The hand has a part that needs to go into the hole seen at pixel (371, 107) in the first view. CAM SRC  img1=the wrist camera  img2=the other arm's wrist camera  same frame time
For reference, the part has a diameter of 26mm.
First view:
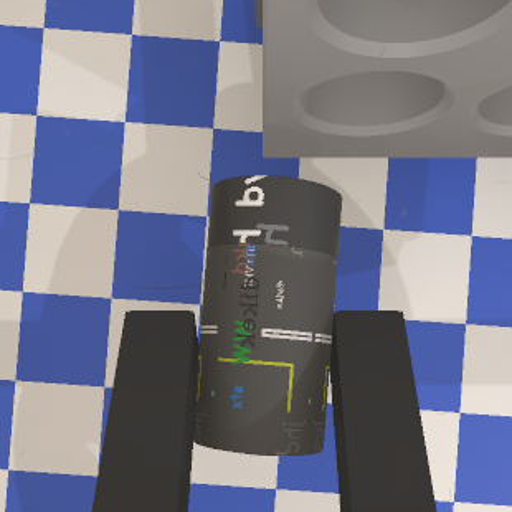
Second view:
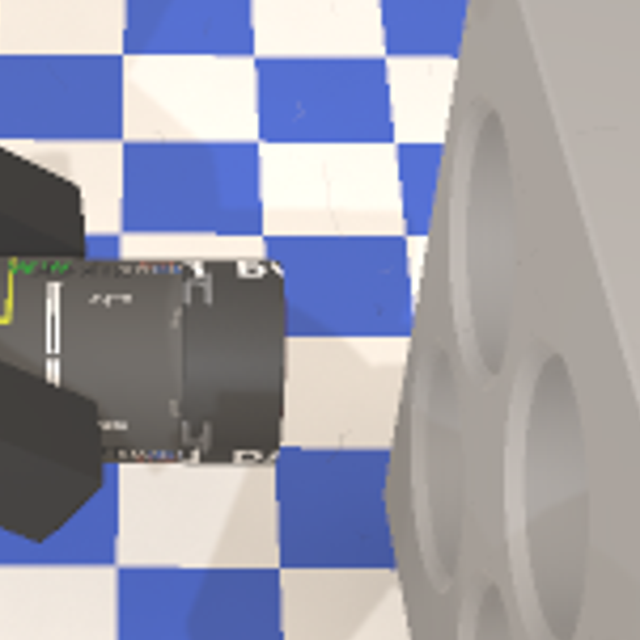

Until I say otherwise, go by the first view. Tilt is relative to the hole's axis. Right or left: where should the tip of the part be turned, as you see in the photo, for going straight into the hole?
left

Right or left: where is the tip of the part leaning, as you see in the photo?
right

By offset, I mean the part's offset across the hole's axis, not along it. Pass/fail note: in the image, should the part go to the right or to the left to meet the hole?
To the right

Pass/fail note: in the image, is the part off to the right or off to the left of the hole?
Off to the left
